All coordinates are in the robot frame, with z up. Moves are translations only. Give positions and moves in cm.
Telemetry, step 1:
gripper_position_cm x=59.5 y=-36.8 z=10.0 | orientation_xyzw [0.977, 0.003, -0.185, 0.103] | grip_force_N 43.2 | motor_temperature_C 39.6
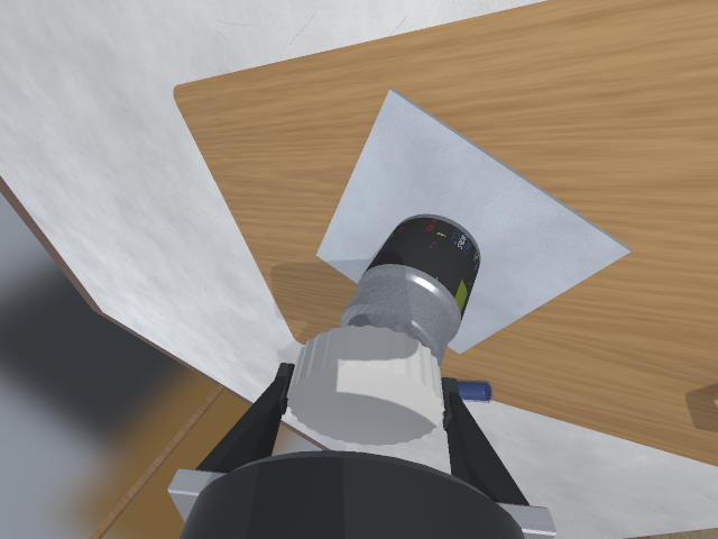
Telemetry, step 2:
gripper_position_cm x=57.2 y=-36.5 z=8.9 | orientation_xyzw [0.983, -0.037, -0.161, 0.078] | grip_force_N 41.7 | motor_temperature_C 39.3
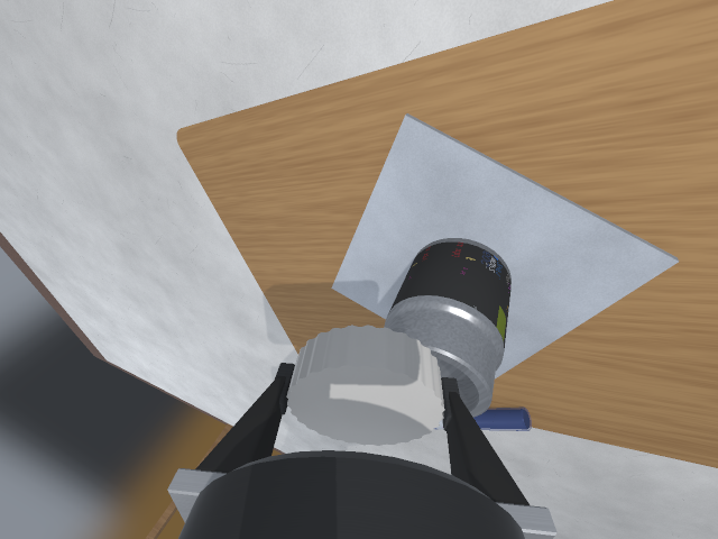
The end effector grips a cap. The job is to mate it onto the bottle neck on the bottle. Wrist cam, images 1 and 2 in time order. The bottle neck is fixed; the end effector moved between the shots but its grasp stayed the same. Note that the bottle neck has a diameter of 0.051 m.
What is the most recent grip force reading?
41.7 N
